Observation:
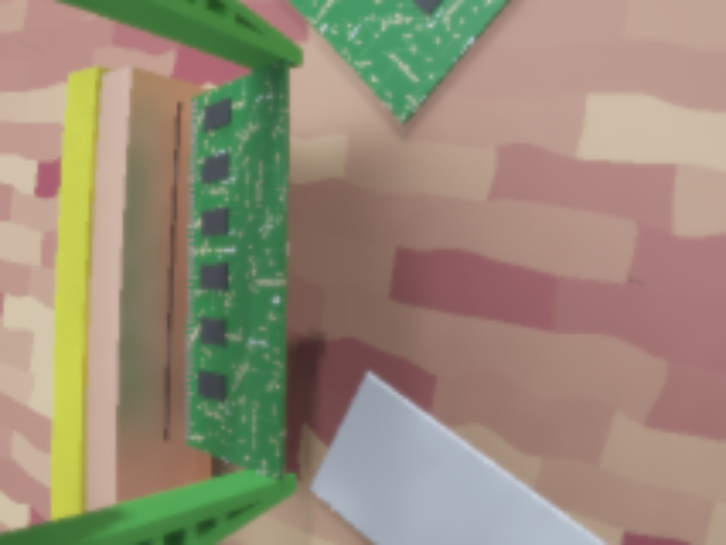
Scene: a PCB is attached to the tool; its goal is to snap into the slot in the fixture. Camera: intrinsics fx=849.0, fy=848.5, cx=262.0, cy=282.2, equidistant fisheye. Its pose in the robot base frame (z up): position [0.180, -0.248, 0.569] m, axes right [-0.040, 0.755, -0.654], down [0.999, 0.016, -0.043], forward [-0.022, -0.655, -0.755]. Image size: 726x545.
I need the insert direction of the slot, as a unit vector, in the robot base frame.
[0.01, -1.00, 0.00]
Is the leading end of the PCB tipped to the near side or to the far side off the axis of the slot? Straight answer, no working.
far side
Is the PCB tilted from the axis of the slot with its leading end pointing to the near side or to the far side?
far side
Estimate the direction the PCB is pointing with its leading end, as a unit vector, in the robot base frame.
[0.00, -0.95, -0.32]
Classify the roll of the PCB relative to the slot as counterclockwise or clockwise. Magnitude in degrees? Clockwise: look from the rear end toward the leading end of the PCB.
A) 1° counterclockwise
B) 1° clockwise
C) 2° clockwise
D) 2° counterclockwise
D
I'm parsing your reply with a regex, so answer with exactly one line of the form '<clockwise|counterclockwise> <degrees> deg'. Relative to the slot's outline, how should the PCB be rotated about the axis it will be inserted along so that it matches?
clockwise 2 deg
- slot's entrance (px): (171, 270)
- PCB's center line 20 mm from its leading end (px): (223, 269)
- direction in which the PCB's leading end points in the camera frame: [-0.50, 0.00, 0.86]
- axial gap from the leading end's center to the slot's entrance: 7 mm
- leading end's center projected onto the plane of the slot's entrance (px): (171, 270)
